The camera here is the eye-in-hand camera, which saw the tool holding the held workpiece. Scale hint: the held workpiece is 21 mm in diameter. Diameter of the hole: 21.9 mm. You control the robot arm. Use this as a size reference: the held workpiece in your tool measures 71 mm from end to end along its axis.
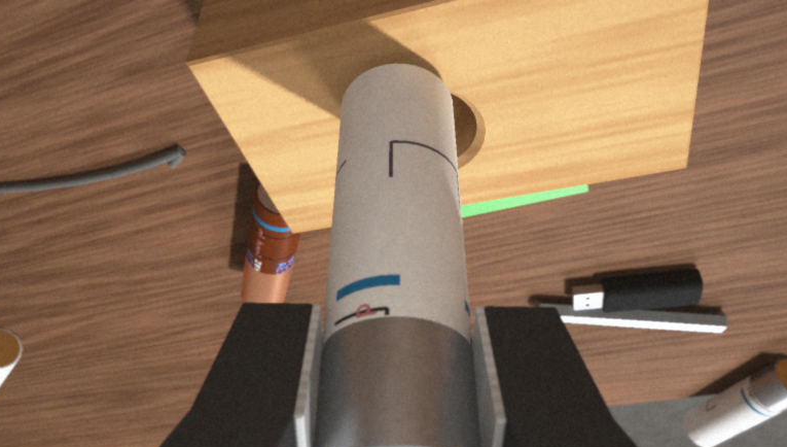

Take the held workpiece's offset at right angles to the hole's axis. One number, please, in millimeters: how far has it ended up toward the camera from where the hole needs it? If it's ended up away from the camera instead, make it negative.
+10 mm
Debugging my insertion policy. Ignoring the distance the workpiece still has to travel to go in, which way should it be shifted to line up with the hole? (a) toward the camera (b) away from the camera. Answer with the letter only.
b
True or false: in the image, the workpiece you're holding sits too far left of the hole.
True
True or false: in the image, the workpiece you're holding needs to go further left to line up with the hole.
False
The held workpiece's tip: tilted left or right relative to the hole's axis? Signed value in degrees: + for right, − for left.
0
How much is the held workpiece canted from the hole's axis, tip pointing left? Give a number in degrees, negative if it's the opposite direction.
0
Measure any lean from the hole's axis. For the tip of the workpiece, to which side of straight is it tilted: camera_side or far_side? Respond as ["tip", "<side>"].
["tip", "far_side"]
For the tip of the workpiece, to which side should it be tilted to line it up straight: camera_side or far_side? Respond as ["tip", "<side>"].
["tip", "camera_side"]
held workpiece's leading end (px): [396, 108]
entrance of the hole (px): [422, 136]
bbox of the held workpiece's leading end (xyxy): [341, 62, 452, 149]
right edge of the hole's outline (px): [477, 134]
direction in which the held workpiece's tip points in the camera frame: [0.03, -0.78, 0.62]
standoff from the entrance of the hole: 3 mm
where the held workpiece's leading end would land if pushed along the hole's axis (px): [396, 100]
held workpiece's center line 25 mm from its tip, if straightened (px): [397, 210]
